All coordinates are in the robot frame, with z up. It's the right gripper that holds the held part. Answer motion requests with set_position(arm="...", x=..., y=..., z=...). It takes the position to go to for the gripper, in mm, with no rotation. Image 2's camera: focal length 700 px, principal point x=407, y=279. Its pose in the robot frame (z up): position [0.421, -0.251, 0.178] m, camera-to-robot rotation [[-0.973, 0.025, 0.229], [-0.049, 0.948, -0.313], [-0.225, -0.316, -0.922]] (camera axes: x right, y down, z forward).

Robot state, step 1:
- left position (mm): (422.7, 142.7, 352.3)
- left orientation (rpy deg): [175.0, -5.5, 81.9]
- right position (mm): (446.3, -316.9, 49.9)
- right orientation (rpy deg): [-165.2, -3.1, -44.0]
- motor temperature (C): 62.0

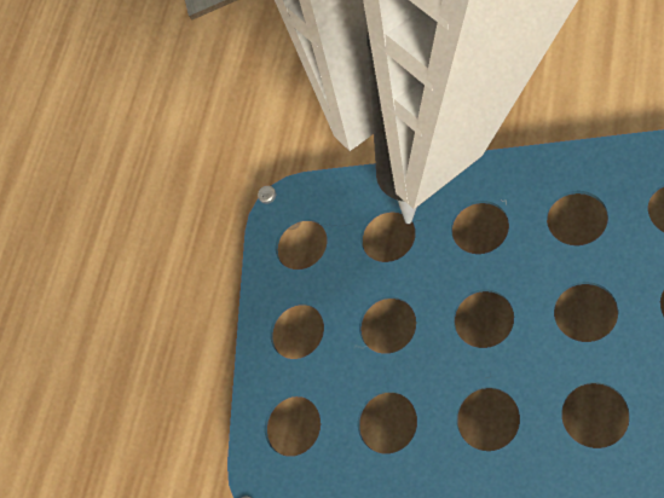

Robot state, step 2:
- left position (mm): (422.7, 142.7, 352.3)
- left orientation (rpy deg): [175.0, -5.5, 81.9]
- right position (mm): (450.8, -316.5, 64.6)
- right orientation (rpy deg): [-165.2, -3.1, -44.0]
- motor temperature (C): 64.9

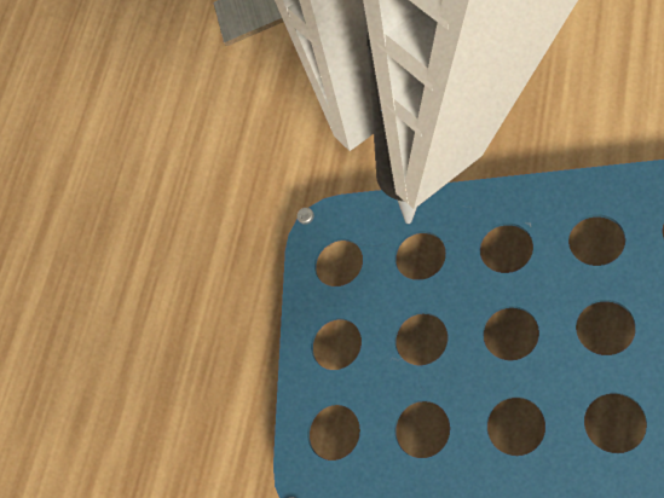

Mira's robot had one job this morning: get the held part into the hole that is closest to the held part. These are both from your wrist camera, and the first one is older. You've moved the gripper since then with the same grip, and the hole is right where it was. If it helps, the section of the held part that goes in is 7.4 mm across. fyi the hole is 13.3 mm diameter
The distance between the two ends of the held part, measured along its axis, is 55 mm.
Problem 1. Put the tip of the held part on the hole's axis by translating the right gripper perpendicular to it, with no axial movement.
set_position(arm="right", x=452.8, y=-316.4, z=64.6)
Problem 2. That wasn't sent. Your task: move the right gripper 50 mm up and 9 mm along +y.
set_position(arm="right", x=450.8, y=-307.5, z=114.6)
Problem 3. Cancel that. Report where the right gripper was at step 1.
(446.3, -316.9, 49.9)
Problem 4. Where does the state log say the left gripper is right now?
(422.7, 142.7, 352.3)
